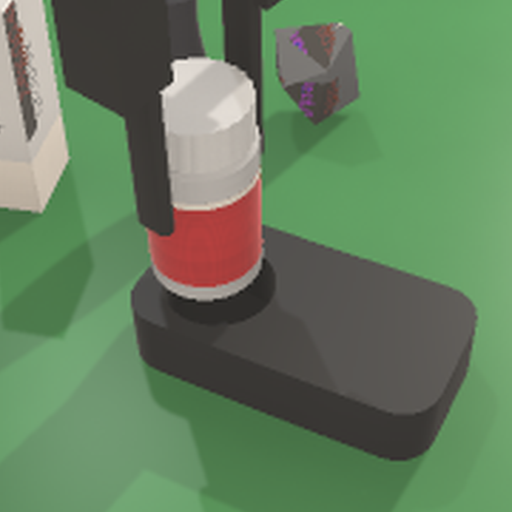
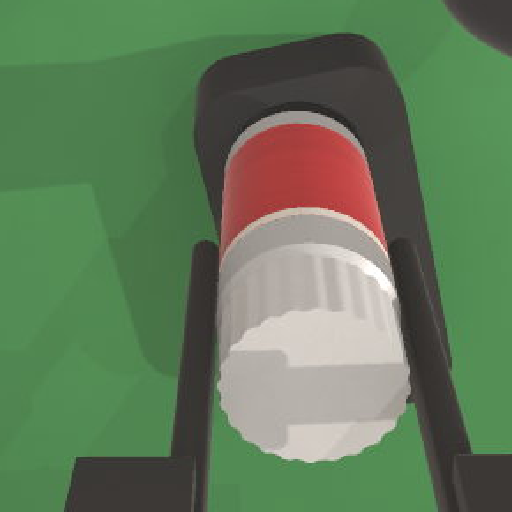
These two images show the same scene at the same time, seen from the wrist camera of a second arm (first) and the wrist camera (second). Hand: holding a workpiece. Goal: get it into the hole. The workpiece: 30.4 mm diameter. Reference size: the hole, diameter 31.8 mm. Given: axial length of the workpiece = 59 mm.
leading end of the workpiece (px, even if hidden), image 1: [207, 261]
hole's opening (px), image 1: [219, 282]
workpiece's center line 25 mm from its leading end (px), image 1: [202, 197]
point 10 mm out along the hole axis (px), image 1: [217, 257]
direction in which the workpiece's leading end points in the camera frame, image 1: [0.01, 0.71, 0.71]
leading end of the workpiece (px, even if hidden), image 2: [296, 169]
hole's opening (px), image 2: [296, 166]
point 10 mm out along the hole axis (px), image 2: [300, 190]
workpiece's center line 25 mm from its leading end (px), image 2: [302, 243]
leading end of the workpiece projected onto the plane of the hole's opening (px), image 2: [293, 153]
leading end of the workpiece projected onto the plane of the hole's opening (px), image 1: [208, 279]
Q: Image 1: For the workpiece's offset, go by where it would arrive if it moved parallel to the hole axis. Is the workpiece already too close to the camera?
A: No
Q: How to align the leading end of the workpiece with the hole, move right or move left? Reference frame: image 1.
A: right
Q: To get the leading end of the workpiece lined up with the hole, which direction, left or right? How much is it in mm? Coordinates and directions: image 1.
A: 2.9 mm right
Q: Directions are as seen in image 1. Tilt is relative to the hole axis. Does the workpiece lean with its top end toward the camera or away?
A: toward
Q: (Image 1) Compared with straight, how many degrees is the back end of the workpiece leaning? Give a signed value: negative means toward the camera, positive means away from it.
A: -3°
